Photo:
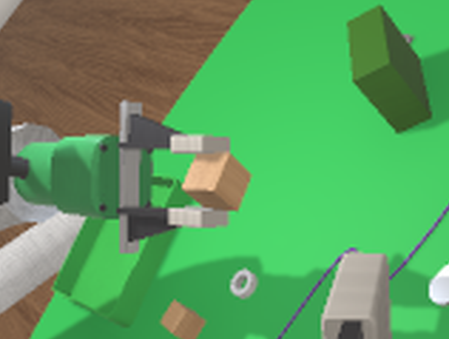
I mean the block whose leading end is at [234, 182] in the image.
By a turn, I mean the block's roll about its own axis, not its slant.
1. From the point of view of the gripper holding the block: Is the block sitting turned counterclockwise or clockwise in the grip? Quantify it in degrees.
Counterclockwise, 31°

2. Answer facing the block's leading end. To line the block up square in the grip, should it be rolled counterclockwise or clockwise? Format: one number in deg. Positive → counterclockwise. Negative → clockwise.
31

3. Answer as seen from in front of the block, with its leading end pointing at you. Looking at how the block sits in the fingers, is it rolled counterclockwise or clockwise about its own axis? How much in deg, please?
Clockwise, 31°
